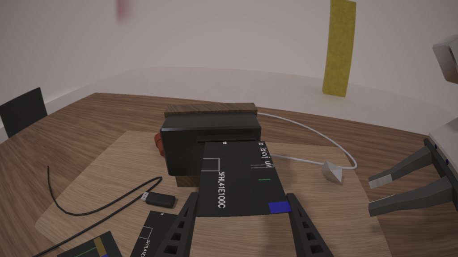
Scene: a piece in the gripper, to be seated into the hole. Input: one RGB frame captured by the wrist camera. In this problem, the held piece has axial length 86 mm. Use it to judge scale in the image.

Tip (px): (235, 141)
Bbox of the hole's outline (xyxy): [197, 139, 254, 143]
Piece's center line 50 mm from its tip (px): (239, 176)
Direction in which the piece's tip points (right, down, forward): [-0.05, -0.43, 0.90]
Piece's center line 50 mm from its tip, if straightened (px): (241, 178)
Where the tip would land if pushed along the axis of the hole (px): (234, 137)
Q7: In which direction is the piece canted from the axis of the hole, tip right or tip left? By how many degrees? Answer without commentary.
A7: Right, 2°
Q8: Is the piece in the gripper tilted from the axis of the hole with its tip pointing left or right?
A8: Right
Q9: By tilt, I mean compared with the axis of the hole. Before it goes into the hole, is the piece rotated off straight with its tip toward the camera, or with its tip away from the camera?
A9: It's rotated with its tip away from the camera.
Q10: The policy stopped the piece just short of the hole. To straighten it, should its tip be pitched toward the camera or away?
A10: Its tip should be pitched toward the camera.
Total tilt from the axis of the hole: 3°
